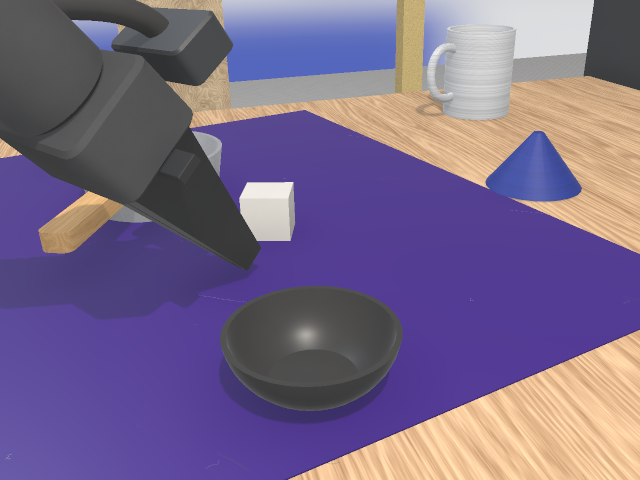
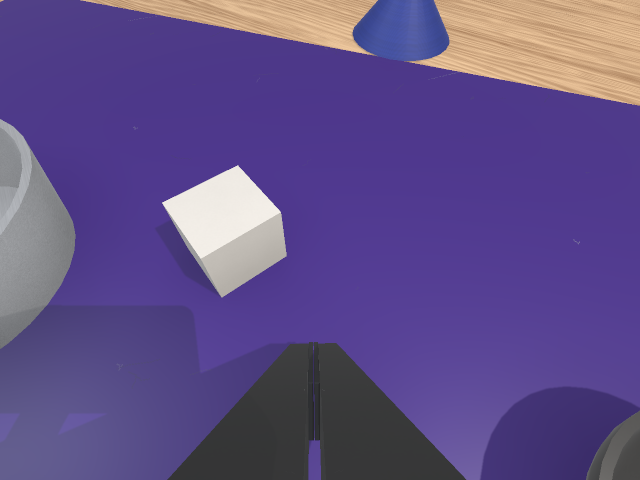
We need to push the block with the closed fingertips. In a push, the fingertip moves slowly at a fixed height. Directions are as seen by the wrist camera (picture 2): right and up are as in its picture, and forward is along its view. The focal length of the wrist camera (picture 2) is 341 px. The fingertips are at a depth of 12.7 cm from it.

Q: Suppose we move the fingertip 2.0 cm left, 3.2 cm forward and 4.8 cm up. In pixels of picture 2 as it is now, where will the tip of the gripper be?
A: (272, 237)

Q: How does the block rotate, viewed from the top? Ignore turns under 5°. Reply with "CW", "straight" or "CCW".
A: CCW

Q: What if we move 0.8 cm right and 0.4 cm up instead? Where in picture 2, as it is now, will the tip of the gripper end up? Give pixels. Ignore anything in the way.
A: (333, 354)
